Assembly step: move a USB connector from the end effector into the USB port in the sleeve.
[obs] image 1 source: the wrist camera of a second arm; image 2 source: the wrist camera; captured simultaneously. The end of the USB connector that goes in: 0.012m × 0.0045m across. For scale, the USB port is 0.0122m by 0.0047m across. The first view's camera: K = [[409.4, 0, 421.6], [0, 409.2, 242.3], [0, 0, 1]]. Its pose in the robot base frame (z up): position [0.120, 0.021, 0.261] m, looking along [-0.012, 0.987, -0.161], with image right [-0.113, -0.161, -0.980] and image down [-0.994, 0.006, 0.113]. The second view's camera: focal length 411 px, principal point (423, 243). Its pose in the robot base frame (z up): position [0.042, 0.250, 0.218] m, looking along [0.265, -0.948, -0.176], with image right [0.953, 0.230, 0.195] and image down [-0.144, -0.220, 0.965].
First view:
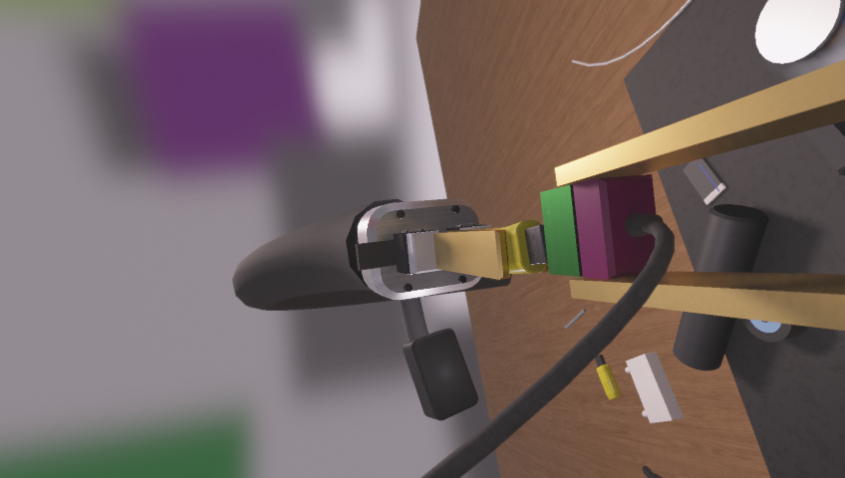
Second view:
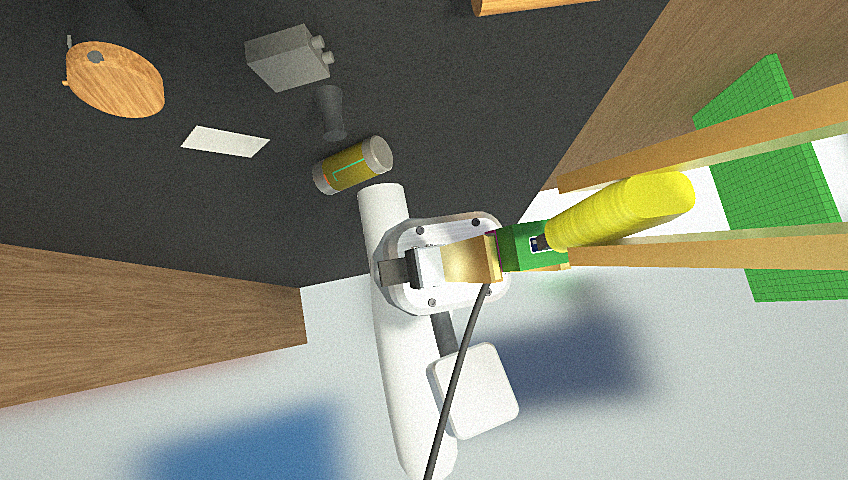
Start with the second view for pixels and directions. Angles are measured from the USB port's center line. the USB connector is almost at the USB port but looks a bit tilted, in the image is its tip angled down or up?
its tip is angled down.

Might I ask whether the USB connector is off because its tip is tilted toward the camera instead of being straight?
No

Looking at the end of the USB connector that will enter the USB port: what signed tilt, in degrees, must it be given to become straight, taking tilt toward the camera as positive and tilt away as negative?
5°

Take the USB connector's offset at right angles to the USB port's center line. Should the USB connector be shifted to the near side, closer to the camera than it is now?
No

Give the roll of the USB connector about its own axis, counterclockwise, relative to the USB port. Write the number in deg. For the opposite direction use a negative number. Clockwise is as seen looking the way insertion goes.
-1

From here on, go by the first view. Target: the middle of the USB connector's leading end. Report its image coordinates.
(549, 243)

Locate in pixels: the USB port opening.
(568, 230)

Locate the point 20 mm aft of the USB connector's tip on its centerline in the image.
(523, 247)

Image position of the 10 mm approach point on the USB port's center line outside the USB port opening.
(547, 232)

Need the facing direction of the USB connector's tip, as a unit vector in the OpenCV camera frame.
[0.16, -0.09, -0.98]

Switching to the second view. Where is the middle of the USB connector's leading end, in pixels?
(554, 241)

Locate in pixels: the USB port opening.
(547, 242)

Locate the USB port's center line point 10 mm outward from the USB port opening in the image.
(564, 239)

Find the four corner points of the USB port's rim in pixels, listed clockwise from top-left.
(529, 238), (561, 233), (564, 246), (532, 252)

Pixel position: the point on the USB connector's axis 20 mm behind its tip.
(589, 225)

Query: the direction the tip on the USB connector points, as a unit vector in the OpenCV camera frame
[-0.15, 0.20, 0.97]

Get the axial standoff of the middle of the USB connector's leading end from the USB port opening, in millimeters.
10

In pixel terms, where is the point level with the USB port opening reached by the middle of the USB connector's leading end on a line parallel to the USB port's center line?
(538, 244)

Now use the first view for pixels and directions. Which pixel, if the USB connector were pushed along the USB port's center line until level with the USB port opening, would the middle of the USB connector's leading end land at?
(569, 242)
